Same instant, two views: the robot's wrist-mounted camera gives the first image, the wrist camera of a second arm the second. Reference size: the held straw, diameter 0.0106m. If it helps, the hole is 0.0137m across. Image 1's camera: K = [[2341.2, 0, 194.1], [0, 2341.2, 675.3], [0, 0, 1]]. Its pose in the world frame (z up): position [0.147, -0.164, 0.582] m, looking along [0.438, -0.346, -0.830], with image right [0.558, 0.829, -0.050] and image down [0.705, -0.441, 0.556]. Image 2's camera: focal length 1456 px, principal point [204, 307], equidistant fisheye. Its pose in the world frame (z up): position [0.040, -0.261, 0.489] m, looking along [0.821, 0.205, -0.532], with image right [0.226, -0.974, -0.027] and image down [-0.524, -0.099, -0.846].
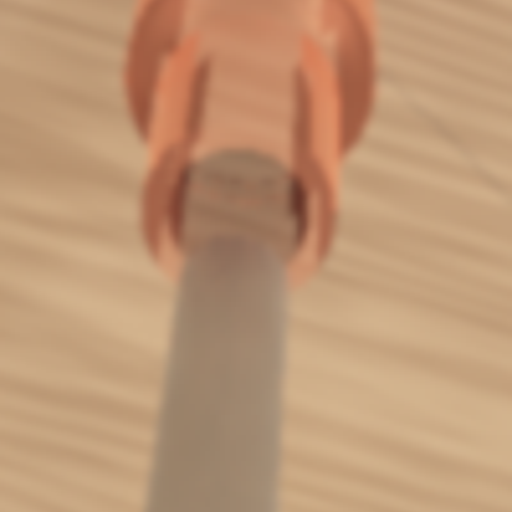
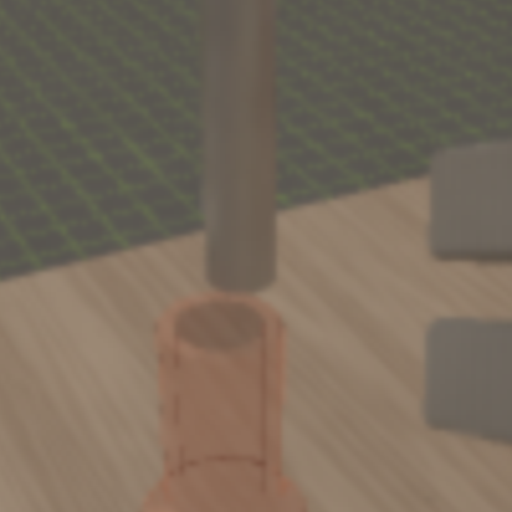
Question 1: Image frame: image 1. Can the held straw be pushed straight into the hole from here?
No. Shift the held straw 4.4 mm towards the camera. Then guide it straight in.

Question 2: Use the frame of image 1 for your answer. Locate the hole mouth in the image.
[238, 215]

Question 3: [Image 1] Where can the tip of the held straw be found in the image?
[233, 287]

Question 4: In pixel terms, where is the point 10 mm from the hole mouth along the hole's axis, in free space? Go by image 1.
[234, 258]

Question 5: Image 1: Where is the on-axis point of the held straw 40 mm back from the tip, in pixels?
[213, 495]

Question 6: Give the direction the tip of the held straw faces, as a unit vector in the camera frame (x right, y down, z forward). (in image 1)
[0.06, -0.55, 0.83]

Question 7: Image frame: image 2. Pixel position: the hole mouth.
[219, 324]

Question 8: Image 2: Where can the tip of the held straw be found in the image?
[241, 276]

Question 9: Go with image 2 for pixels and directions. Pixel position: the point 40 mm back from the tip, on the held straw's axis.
[237, 21]

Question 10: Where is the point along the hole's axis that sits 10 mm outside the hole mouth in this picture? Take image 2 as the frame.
[218, 266]

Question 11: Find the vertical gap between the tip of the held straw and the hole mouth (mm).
6.5 mm

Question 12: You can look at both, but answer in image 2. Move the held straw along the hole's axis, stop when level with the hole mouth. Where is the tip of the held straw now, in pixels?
[241, 313]

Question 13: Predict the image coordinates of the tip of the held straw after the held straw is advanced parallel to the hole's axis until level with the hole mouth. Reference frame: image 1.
[236, 259]
